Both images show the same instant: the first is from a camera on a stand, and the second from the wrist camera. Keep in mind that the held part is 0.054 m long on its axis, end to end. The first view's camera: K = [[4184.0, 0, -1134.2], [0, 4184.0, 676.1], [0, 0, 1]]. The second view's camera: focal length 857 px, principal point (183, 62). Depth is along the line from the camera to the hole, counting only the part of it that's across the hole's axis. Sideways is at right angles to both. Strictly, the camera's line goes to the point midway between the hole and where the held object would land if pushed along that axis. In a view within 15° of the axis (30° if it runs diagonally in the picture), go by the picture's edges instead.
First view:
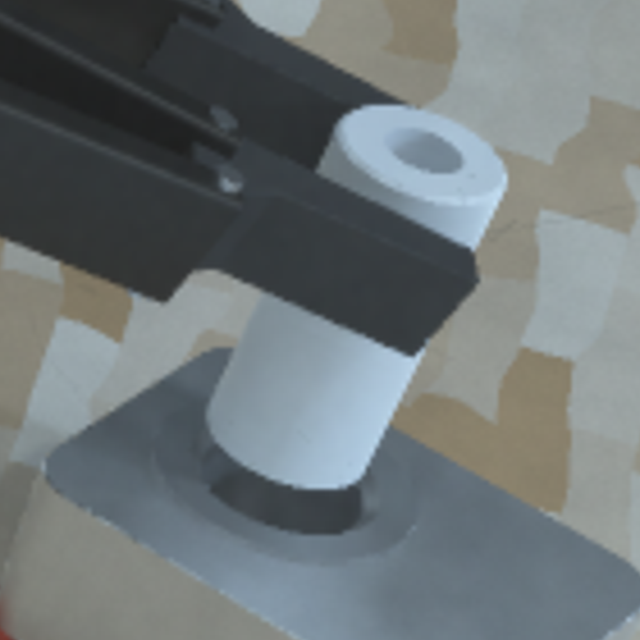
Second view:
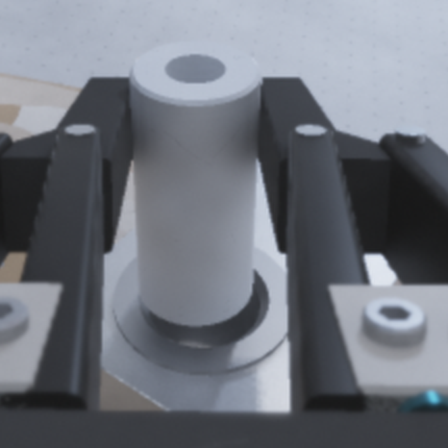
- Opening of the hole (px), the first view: (285, 475)
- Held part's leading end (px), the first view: (286, 437)
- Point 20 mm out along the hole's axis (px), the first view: (328, 372)
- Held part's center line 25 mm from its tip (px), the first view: (348, 308)
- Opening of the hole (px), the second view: (204, 296)
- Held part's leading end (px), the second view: (195, 283)
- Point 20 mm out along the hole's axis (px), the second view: (204, 229)
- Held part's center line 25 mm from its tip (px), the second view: (195, 191)
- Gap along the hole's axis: 5.6 mm
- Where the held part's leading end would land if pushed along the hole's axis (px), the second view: (195, 301)
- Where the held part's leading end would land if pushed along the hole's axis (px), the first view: (275, 466)

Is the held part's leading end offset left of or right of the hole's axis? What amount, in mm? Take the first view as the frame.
2.0 mm left

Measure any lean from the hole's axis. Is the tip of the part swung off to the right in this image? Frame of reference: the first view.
No.

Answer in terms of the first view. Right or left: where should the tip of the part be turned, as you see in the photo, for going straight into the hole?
right

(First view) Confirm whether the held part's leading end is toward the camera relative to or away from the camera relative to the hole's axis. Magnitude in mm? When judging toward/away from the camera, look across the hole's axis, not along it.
1.5 mm away

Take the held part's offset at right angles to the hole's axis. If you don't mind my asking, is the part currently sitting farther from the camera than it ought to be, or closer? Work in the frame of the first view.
farther

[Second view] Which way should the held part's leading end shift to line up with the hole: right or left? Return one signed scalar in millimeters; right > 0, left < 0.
2.0
